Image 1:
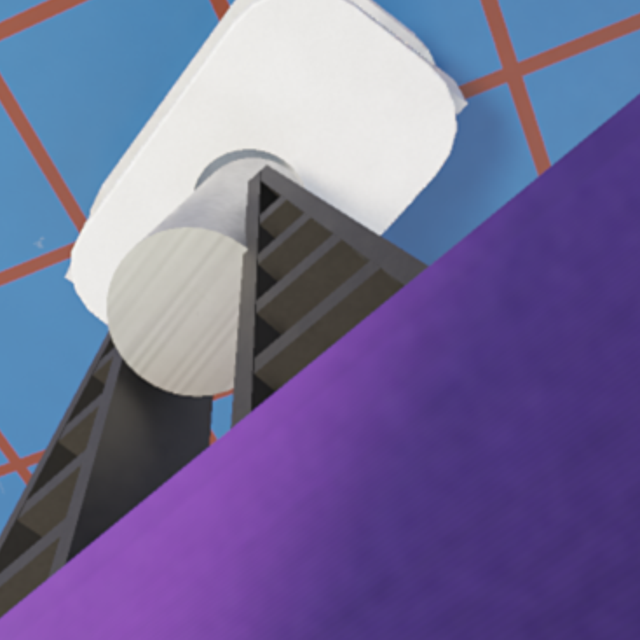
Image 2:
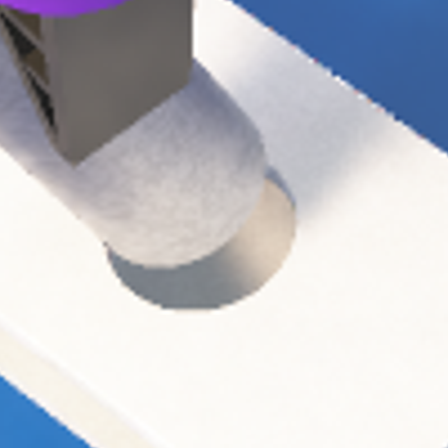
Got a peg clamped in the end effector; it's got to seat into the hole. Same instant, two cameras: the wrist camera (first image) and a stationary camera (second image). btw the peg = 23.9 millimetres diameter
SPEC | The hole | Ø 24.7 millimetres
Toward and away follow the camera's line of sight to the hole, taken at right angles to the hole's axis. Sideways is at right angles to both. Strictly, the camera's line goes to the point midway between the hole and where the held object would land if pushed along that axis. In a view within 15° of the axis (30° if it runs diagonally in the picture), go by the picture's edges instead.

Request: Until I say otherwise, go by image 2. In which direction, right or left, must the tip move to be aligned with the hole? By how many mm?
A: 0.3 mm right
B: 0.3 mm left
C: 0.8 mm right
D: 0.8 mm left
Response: C
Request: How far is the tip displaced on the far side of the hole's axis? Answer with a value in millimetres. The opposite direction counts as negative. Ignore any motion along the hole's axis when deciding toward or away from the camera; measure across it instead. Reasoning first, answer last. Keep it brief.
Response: Image 2: tip at (176, 179), hole at (200, 227)
Image 1: tip at (254, 216), hole at (249, 202)
Let g be the gap along the axis, d the offset away from image 2's camera, and s the offset to the right in image 2
s ≈ -0.8 mm
In image 2 it looks 6.6 mm out along the axis: 0.52 g + 0.85 d = 6.6
In image 1 it looks 2.7 mm out along the axis: 0.42 g - 0.43 d + 0.8 s = 2.7
Solving: g = 9.8 mm, d = 1.8 mm
Final answer: 1.8
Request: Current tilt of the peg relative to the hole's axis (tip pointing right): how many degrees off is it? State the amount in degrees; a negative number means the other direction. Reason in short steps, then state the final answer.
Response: Tip at (176, 179)
10 mm back along its center line: (142, 144)
If it were straight, that would be at (162, 137)
The difference has a component of 21.4 px left
At about 8.3 px/mm, that's 21.4 / 8.3 = 2.6 mm
Its tail end leans asin(2.6 / 10) = 15° that way, so its tip points right
Final answer: 15
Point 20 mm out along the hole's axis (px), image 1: (245, 245)
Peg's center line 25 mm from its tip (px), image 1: (235, 245)
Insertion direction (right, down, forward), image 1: [0.00, -0.46, 0.89]
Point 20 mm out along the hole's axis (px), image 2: (172, 145)
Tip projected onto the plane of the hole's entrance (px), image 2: (190, 218)
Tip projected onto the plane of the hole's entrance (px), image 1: (255, 196)
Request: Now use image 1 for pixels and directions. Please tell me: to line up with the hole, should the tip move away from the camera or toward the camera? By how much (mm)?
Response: 1.5 mm away
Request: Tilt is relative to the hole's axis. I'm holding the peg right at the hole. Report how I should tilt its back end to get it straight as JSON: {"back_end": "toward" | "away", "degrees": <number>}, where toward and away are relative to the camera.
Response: {"back_end": "away", "degrees": 13}
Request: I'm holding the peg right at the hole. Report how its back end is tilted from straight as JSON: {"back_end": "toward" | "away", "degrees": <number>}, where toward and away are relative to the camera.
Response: {"back_end": "toward", "degrees": 13}
